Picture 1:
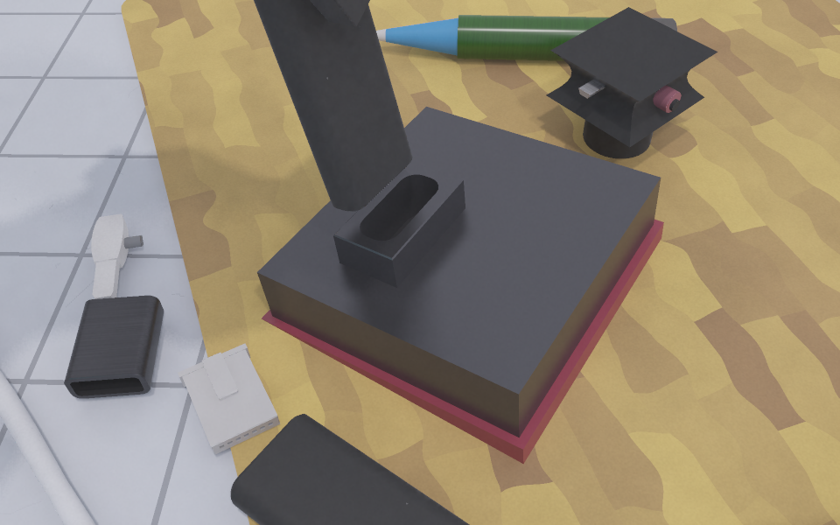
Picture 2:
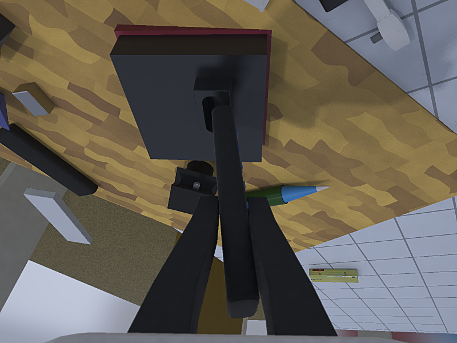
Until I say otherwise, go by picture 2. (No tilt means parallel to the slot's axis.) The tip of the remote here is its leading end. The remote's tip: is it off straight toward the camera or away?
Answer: Away, by 1.8°.
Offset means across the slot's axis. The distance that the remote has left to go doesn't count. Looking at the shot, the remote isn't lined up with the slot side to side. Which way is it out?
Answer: Right
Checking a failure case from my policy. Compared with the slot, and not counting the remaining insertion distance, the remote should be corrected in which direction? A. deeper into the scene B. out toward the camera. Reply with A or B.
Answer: A
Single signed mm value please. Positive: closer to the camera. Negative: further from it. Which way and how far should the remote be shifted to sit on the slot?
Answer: -4
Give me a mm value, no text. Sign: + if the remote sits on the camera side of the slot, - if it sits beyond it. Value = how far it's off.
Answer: 4
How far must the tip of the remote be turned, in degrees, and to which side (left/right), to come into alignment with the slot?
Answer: 9.3 degrees, right
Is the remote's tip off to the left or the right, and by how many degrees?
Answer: The left, 9.3°
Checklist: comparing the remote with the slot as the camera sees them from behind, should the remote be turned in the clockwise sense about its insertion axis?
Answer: No
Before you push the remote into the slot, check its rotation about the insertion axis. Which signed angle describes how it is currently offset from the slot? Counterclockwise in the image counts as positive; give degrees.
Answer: -2.5°
